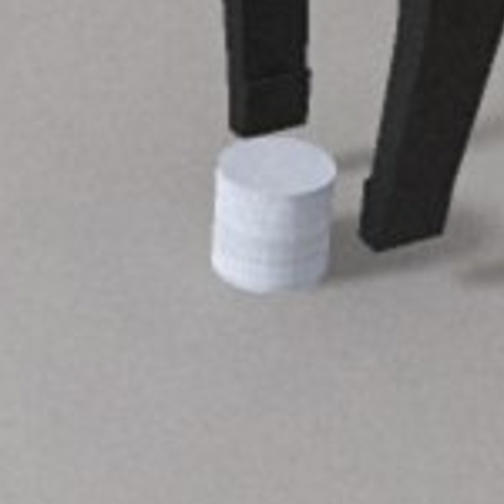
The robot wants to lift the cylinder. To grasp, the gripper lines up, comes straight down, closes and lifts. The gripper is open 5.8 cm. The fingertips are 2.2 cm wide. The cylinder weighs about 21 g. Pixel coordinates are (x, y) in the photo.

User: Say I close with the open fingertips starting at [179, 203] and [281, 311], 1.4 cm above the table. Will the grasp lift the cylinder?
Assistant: No
